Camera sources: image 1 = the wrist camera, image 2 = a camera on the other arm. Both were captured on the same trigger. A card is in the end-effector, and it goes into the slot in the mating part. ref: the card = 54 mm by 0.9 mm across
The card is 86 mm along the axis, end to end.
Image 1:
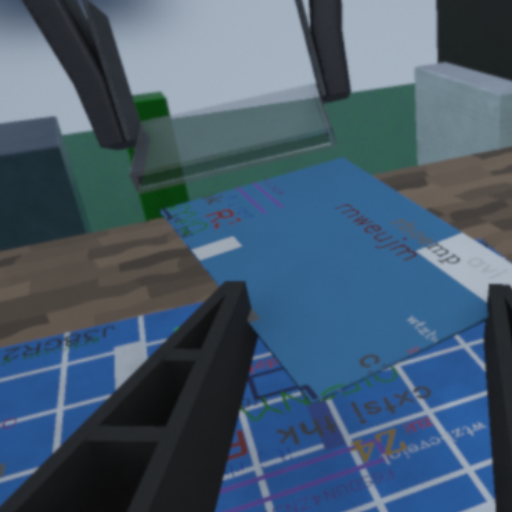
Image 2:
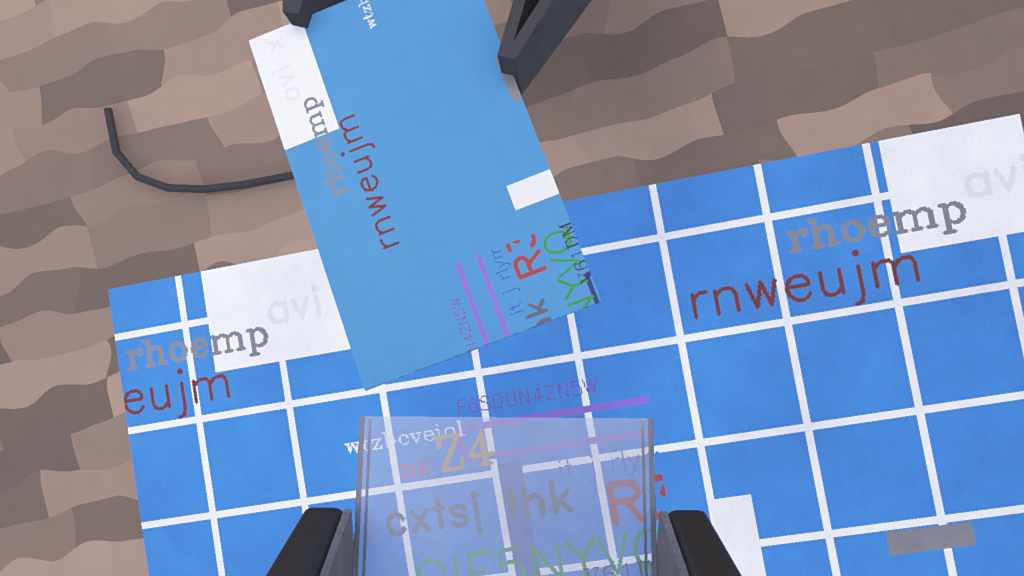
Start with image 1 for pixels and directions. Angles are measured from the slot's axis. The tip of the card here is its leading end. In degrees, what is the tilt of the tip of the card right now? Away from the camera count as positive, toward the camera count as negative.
+5°
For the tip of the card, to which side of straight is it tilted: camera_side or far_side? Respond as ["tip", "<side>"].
["tip", "far_side"]
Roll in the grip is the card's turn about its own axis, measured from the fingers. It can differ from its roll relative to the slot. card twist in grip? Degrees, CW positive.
-2°
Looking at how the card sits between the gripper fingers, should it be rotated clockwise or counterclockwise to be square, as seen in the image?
Clockwise
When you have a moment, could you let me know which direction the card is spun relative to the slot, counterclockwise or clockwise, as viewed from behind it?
Clockwise
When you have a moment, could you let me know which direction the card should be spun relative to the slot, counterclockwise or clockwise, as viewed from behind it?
Counterclockwise
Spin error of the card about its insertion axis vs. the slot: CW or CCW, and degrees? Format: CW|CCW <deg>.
CW 7
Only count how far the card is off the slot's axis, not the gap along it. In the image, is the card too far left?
No
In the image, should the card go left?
Yes
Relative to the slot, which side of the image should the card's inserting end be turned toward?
Right
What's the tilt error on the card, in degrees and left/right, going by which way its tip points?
20° left
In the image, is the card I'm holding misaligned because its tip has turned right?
No
